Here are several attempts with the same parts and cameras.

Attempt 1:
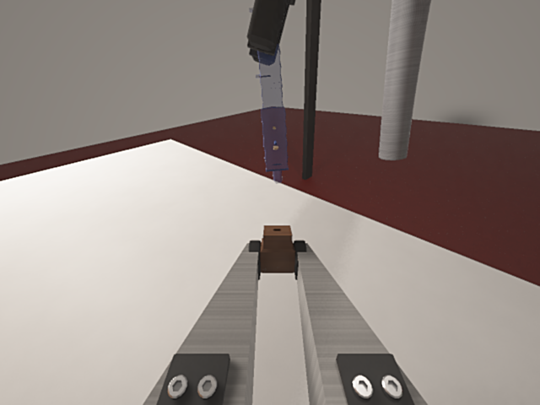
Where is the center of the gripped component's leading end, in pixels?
(278, 183)

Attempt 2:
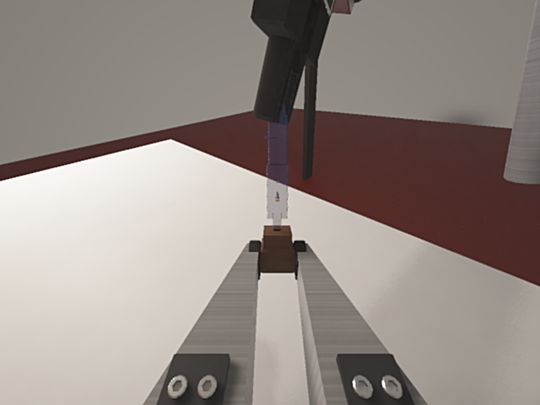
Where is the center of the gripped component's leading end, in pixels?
(277, 229)

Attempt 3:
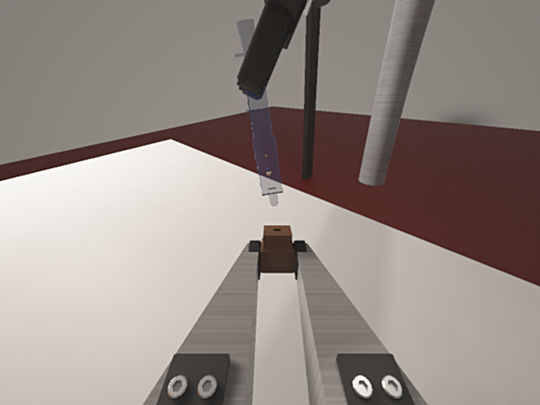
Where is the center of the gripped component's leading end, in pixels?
(274, 205)

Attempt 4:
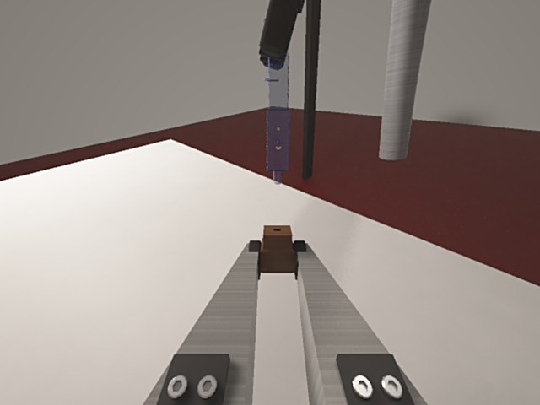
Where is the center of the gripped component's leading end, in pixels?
(277, 183)

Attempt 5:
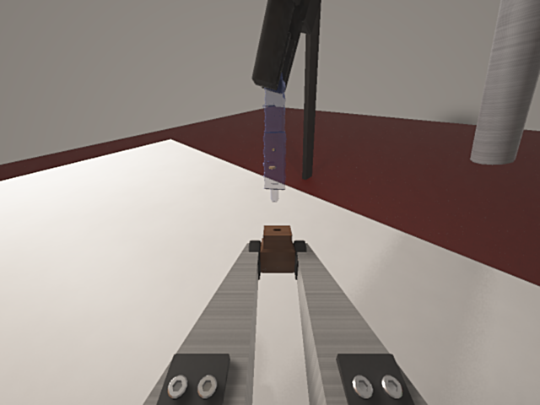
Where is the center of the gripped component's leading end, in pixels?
(274, 201)

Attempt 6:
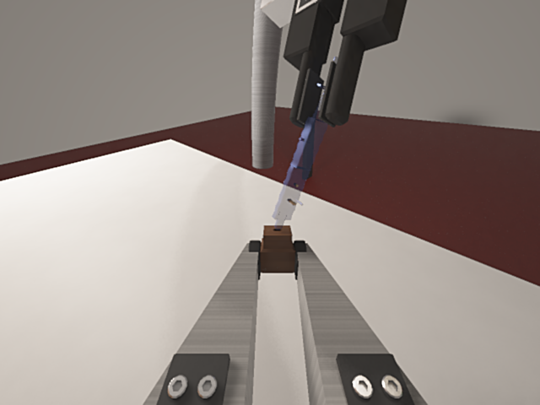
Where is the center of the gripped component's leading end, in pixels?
(277, 228)

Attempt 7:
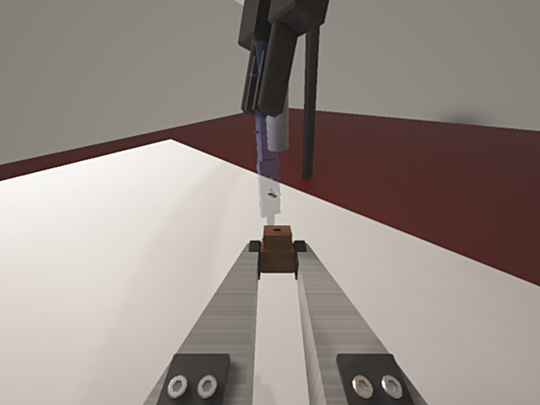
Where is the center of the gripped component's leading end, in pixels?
(270, 225)

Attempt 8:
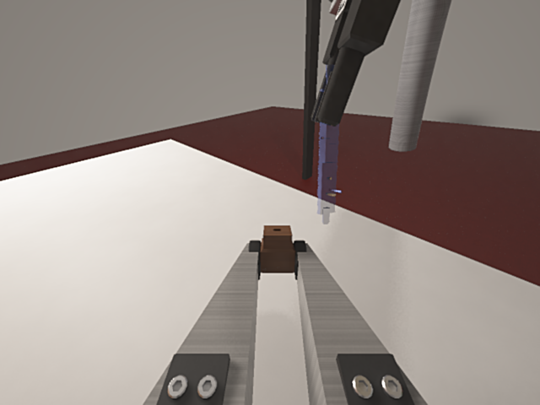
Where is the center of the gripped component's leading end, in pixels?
(325, 223)
